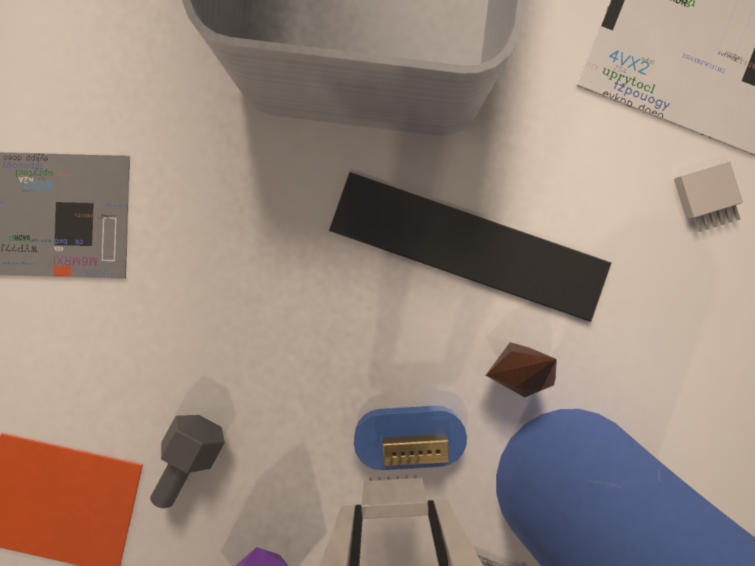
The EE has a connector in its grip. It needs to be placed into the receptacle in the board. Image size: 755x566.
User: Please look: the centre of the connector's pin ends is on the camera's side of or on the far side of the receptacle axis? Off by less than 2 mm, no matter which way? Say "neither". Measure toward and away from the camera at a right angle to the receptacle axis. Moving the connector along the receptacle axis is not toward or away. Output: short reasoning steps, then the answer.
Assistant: Leading end at (392, 477), receptacle at (416, 453)
Gap along the axis ≈ 3.5 mm
Pushed straight in, it lands at (392, 473)
Its miss has a component of 16.8 px away from the camera
Scale that way ≈ 2.5 px/mm
Offset = 16.8 / 2.5 = 6.7 mm
Answer: far side

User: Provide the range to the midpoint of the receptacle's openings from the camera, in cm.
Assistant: 18.1 cm

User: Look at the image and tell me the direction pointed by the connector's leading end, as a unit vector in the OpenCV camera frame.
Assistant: [0.01, 0.04, 1.00]

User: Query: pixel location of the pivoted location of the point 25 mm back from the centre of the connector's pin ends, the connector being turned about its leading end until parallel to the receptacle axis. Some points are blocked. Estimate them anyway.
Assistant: (395, 512)

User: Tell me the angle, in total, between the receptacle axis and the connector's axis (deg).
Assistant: 2 degrees
